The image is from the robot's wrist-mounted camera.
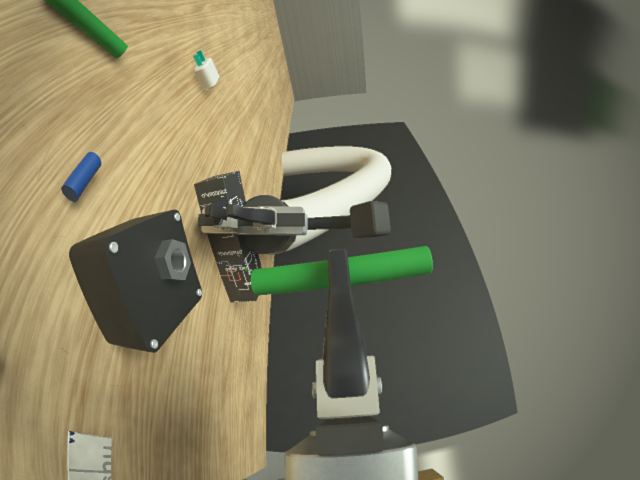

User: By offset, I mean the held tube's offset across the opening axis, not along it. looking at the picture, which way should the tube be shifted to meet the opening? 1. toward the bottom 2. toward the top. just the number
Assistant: 2
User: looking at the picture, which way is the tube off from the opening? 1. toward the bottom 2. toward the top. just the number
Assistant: 1
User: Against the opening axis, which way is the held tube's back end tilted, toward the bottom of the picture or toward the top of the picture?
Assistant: up
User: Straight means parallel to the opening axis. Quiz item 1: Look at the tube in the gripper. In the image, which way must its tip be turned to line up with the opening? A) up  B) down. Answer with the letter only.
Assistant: A
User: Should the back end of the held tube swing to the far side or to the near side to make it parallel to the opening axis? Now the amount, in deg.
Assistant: 2.8° to the far side
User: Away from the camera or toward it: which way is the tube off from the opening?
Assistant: toward
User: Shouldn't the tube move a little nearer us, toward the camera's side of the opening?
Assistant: No
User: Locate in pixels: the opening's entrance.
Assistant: (178, 260)
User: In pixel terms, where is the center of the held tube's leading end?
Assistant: (256, 282)
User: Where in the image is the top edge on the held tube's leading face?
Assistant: (254, 269)
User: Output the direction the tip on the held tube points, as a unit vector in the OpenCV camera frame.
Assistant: [-0.98, 0.14, 0.14]
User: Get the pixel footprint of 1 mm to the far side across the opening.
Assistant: 1.0
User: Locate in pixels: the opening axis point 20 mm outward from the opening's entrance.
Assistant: (205, 257)
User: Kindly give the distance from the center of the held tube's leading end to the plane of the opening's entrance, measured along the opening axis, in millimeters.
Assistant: 52.1
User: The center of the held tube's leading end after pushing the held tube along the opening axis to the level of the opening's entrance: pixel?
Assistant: (173, 286)
